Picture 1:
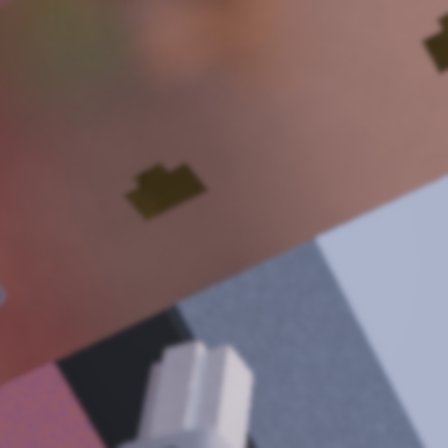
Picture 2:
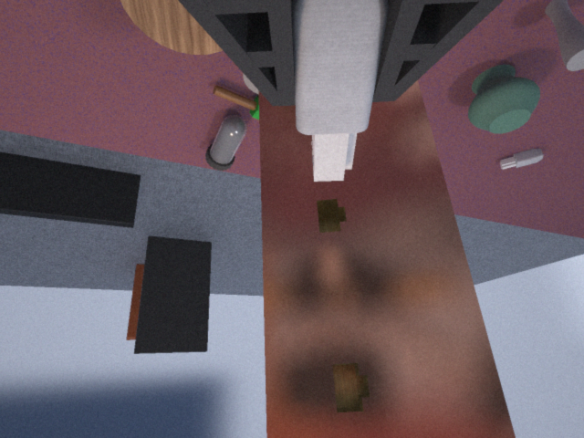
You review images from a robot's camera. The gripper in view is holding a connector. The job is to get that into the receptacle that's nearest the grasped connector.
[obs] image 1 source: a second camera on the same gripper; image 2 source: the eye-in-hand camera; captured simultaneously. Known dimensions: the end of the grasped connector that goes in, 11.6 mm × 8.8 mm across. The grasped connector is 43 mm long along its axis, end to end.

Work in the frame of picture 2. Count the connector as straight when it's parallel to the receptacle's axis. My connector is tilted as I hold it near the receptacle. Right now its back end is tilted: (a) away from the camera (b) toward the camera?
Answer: a
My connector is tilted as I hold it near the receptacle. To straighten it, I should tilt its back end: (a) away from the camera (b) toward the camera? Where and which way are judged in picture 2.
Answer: b
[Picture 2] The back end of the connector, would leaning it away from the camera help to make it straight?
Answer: No
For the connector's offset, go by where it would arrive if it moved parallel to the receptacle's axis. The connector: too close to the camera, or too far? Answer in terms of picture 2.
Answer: Too close
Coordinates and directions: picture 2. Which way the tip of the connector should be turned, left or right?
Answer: It should be turned to the right.
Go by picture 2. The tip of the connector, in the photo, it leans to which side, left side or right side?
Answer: left
